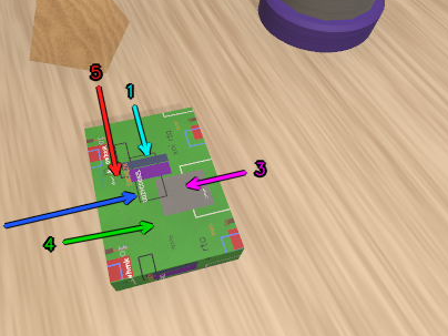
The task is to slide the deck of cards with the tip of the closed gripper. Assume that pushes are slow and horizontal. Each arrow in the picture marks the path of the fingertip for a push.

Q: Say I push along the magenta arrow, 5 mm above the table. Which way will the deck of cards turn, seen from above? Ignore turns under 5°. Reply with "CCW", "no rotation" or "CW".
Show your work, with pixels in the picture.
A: The push goes from (244, 172) to (188, 185).
In the picture, it goes mostly left.
The center of mass is at (157, 190).
The push's line passes through the center of mass.
Pushing left, through the center of mass, slides it with almost no turn.
Answer: no rotation
